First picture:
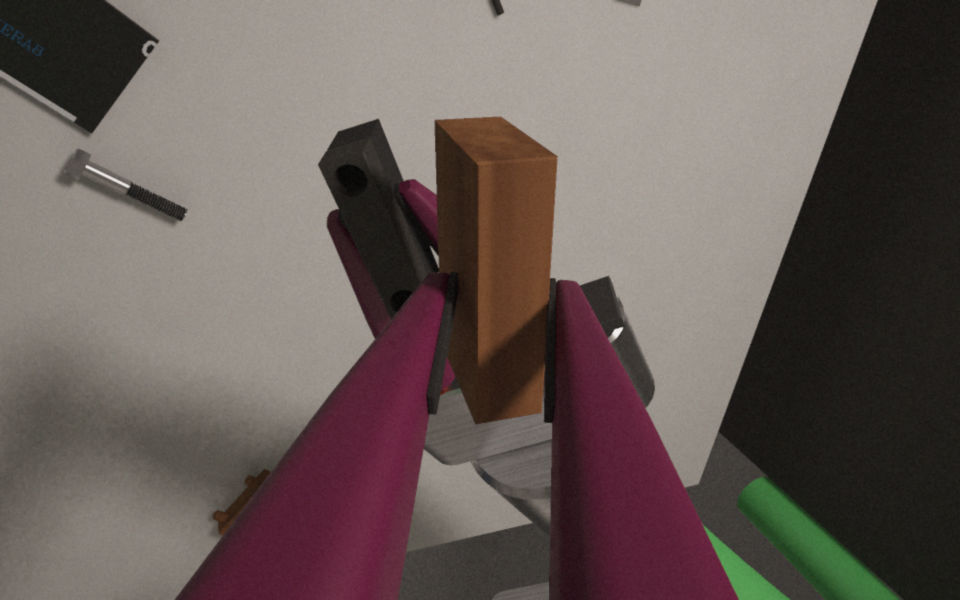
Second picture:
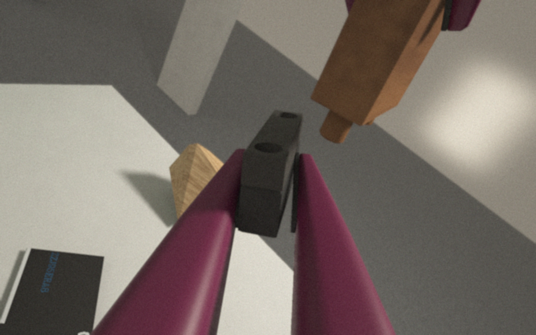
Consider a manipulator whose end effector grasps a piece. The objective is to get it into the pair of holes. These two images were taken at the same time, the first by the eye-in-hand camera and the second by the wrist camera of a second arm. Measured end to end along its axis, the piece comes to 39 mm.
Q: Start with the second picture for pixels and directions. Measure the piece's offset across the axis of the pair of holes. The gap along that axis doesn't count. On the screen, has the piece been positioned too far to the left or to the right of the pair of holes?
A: It has been positioned too far to the right.
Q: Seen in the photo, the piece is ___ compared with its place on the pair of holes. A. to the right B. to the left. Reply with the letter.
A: A
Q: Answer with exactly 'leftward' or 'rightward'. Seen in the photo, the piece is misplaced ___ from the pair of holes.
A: rightward
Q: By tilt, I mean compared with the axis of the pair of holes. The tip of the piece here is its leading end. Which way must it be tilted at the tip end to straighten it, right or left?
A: right
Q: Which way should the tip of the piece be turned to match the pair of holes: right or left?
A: Right
